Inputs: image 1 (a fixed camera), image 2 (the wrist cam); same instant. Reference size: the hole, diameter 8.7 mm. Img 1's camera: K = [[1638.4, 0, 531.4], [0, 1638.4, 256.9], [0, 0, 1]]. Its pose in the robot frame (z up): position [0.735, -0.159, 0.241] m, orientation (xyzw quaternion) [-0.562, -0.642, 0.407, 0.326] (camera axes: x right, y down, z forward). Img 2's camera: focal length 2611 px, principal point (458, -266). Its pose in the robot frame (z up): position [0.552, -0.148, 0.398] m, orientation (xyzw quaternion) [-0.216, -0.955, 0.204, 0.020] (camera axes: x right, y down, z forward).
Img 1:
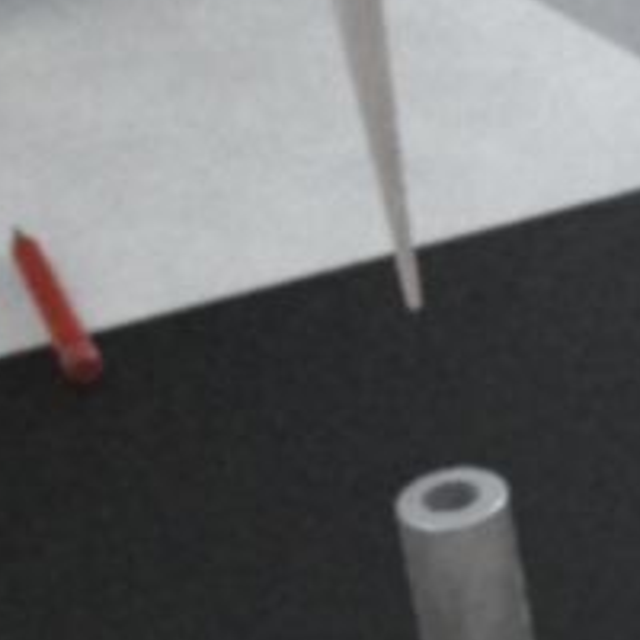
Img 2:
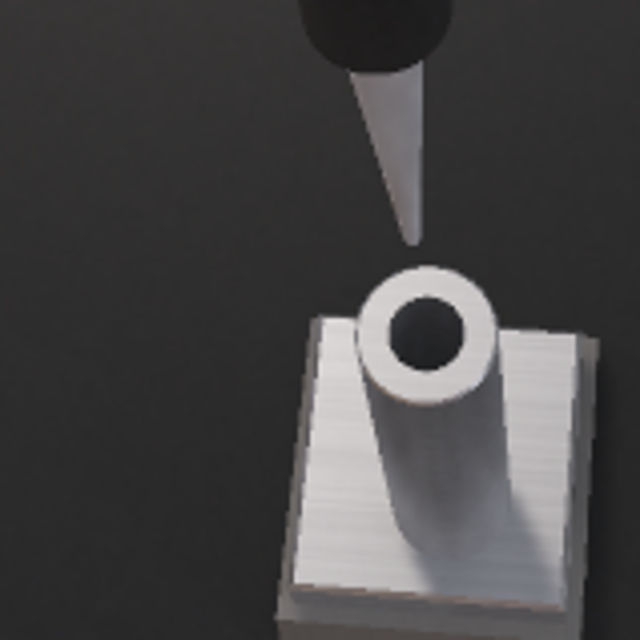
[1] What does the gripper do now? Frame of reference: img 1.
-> It's lined up and straight, so slide it straight in.
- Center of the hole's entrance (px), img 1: (450, 496)
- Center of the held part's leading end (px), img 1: (414, 306)
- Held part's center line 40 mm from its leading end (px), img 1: (361, 24)
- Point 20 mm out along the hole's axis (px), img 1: (427, 373)
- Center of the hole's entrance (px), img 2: (426, 333)
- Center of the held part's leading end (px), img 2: (412, 238)
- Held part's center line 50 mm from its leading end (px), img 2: (381, 33)
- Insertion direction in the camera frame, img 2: [0.04, 0.52, 0.85]
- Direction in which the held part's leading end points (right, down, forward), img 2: [0.04, 0.52, 0.85]
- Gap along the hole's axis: 30.3 mm
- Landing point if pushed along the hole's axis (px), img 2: (426, 333)
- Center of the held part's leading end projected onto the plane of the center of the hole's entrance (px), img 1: (450, 496)
